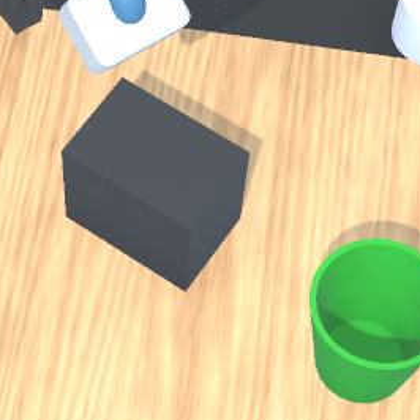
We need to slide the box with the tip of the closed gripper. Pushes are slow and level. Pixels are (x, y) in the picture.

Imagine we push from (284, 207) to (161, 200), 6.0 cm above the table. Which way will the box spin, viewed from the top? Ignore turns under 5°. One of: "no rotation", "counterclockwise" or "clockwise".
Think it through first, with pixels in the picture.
In the picture, it goes mostly left.
The center of mass is at (154, 185). Projected to the push's height, it's at (154, 168).
The push's line passes below the center of mass.
Pushing left, below the center of mass, turns it clockwise.
Answer: clockwise
